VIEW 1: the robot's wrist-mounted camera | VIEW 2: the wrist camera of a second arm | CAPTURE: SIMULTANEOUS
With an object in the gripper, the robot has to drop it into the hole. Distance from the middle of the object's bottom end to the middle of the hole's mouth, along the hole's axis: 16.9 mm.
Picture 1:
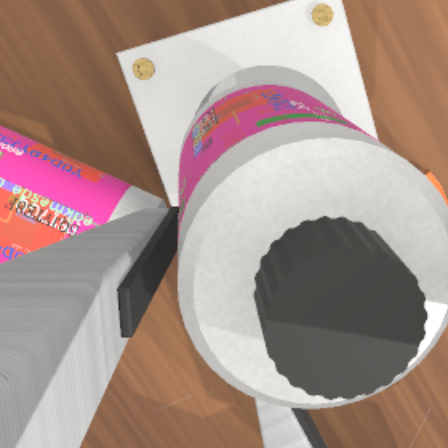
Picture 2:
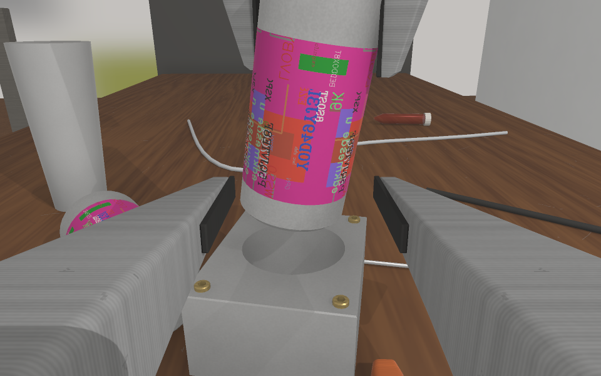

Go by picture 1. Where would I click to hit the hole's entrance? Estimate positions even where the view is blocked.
[269, 145]
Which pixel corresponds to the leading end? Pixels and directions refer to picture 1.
[262, 163]
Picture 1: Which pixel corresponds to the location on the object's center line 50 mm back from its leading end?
[295, 225]
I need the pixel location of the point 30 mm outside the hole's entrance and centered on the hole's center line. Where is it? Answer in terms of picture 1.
[262, 172]
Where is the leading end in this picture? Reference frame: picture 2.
[290, 207]
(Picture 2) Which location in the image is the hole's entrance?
[293, 246]
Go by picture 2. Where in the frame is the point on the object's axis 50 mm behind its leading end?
[311, 75]
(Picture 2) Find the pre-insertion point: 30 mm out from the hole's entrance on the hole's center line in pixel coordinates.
[293, 174]
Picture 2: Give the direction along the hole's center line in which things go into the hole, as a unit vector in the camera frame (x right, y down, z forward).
[0.00, 0.93, 0.36]
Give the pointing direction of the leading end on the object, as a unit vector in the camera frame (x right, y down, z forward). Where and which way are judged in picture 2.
[-0.15, 0.90, 0.42]
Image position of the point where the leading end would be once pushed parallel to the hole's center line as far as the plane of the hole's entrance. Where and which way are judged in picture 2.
[291, 246]
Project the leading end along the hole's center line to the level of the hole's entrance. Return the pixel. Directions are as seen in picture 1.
[266, 149]
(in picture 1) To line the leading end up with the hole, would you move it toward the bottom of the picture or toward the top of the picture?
Up
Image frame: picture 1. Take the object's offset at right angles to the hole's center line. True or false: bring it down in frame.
False
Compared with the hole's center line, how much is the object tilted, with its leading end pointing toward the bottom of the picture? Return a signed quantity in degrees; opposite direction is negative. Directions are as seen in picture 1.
0
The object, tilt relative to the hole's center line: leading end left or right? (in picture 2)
Left
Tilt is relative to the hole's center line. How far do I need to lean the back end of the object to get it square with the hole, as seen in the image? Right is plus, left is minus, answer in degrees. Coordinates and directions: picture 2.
-9°
